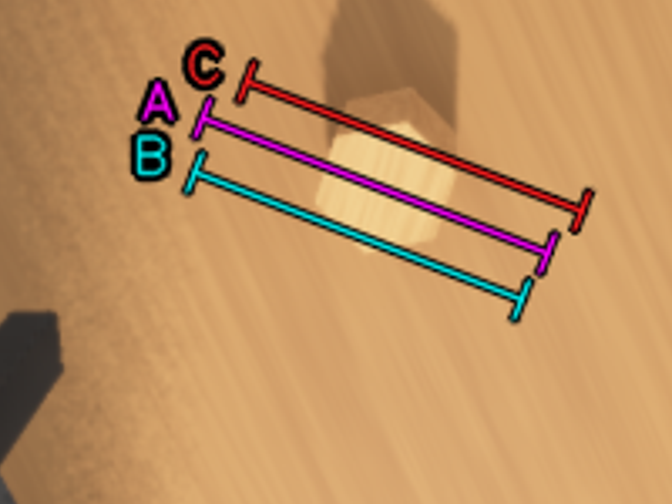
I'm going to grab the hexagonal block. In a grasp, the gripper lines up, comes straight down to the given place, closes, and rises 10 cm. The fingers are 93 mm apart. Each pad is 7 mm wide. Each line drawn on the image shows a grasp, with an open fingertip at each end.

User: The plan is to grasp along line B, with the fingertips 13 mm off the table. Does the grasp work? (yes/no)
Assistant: no
